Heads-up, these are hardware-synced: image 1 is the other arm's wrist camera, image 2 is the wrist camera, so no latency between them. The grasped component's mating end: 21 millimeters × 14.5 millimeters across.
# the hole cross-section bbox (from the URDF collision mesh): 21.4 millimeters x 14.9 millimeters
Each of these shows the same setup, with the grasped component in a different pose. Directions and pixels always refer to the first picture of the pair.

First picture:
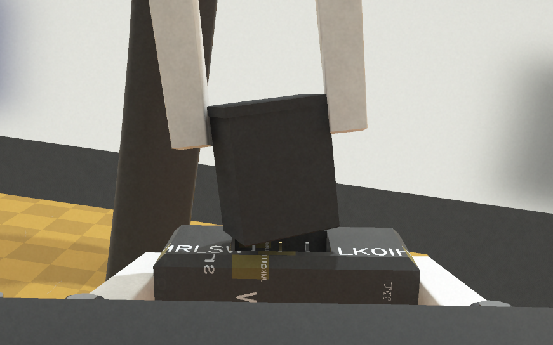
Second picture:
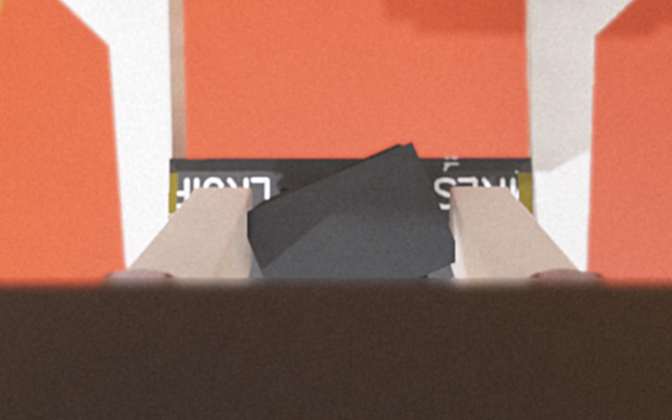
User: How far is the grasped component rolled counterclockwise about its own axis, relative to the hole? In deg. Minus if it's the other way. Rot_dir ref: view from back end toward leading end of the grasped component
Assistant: 22.7
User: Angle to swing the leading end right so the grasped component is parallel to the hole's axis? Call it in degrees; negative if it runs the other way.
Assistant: -6.4
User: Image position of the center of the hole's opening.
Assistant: [280, 240]
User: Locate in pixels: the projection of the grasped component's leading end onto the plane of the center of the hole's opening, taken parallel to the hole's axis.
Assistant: [280, 244]

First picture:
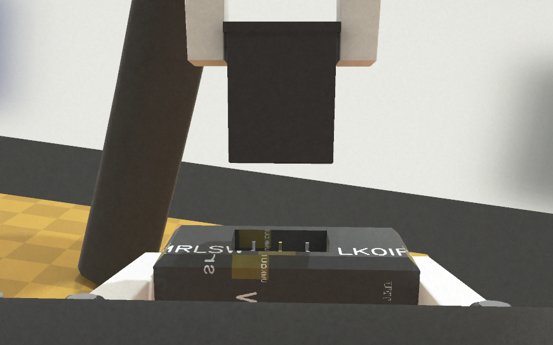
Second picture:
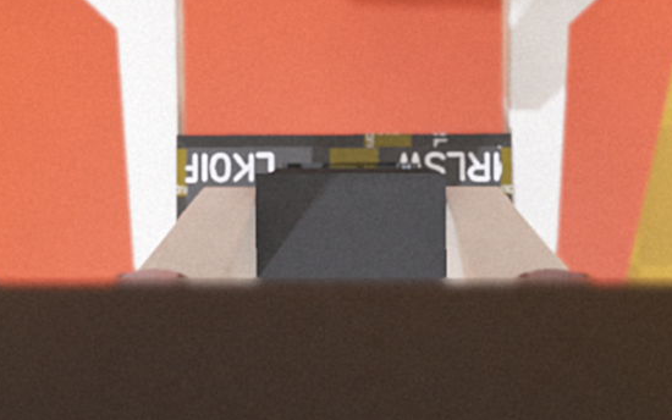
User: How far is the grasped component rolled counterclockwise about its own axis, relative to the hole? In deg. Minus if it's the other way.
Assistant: 0.0
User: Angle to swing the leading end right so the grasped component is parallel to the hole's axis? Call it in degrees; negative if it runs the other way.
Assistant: 0.0
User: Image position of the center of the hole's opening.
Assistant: [280, 240]
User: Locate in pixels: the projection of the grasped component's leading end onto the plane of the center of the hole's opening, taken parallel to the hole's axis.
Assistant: [280, 240]

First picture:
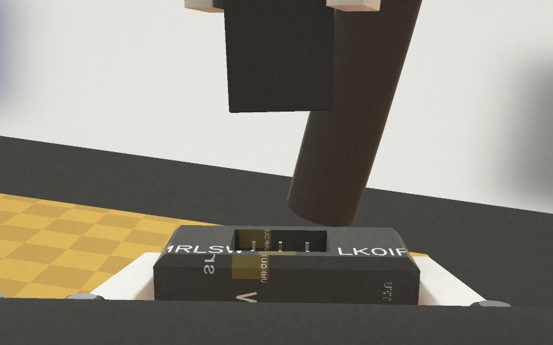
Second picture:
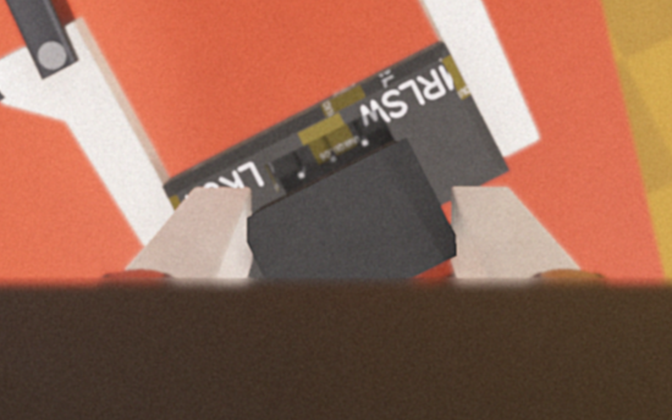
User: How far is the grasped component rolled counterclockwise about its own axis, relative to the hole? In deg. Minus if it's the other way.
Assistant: -0.3
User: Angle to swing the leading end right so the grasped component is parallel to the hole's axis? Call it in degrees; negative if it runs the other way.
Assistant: -1.7
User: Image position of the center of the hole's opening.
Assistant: [280, 240]
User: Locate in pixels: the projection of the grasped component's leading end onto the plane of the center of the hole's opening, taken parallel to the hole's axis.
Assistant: [280, 236]

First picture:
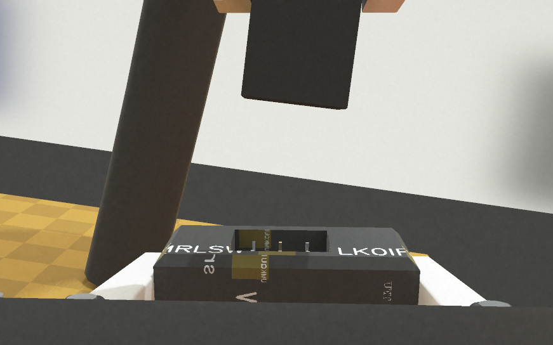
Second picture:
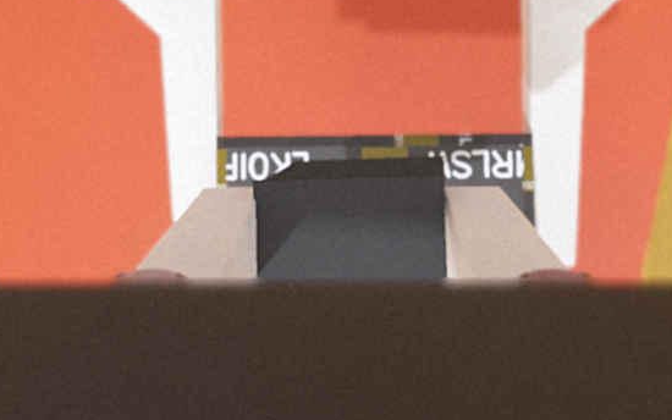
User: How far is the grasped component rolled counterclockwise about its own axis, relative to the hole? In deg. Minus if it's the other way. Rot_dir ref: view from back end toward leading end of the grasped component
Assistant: 1.6
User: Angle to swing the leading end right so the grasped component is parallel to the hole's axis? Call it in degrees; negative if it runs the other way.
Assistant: 6.5
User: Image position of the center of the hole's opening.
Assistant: [280, 240]
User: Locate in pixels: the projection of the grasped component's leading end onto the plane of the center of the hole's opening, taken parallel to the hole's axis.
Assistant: [290, 240]

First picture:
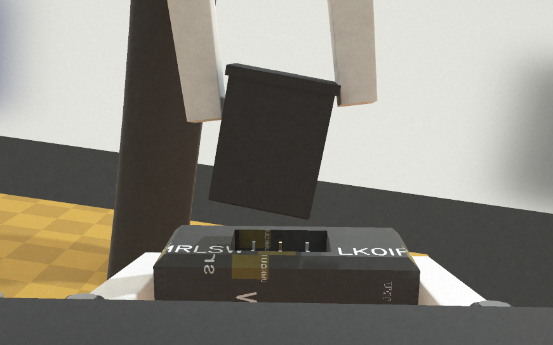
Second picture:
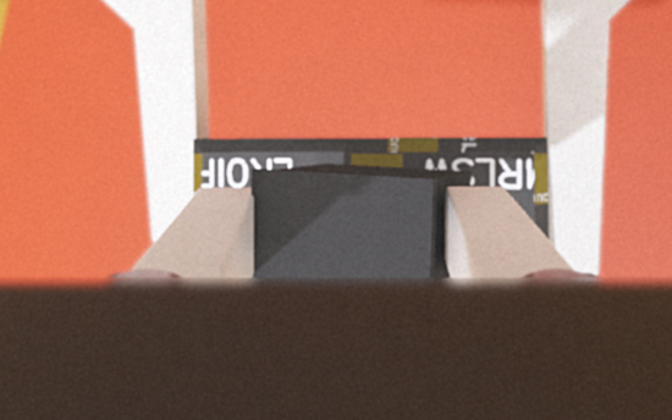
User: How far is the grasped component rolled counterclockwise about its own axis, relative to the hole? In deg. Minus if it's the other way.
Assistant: -2.6
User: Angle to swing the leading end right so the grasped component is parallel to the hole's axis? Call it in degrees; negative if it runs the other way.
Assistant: 10.2
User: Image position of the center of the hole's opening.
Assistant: [280, 240]
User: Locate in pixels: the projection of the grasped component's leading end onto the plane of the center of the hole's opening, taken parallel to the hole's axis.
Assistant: [261, 240]

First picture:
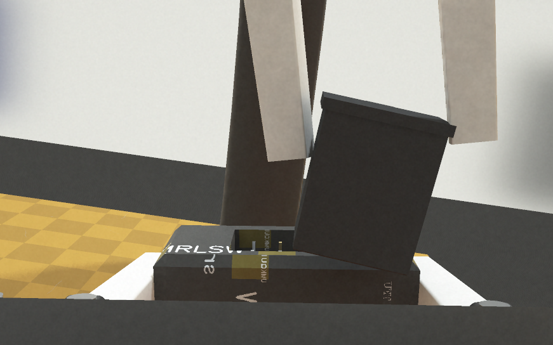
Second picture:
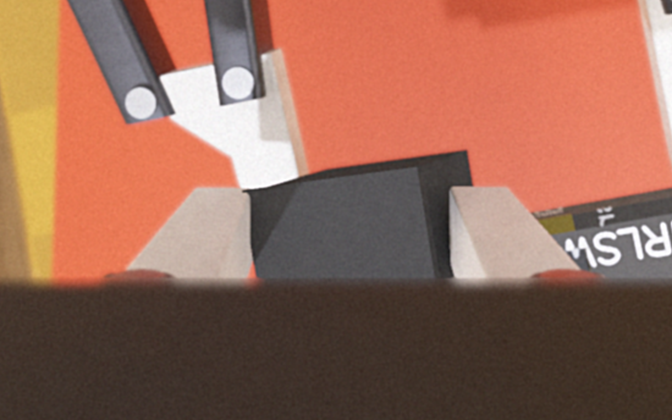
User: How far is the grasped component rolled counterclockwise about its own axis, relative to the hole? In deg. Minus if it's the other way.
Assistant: -2.4
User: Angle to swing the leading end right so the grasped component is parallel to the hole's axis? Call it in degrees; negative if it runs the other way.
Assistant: 12.0
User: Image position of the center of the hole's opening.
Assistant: [280, 240]
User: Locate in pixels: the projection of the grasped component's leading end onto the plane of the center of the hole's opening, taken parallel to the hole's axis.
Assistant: [346, 269]
